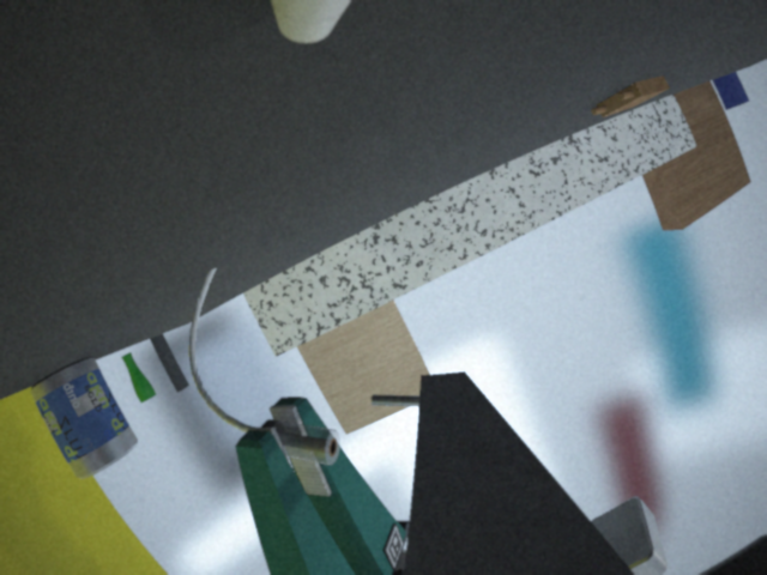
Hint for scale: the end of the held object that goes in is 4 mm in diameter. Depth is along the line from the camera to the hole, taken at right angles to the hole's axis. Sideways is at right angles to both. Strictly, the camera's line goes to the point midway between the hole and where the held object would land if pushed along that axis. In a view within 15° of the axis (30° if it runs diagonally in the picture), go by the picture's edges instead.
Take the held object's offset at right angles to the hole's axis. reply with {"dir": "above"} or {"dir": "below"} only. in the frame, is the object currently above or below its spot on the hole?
{"dir": "above"}
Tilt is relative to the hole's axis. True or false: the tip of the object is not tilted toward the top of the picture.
True
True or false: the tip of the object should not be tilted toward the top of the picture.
False
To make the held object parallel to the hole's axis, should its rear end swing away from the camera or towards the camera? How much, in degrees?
9° towards
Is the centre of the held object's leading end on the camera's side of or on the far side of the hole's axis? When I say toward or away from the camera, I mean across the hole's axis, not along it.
Far side
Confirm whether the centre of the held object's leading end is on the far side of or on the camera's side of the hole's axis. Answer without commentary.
Far side
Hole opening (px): [333, 447]
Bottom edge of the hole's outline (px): [332, 454]
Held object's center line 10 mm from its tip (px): [399, 400]
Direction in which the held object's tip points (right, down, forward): [-0.99, 0.00, 0.13]
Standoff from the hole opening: 2.4 mm
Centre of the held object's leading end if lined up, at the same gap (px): [340, 448]
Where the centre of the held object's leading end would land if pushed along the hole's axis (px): [365, 399]
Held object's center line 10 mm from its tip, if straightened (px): [398, 402]
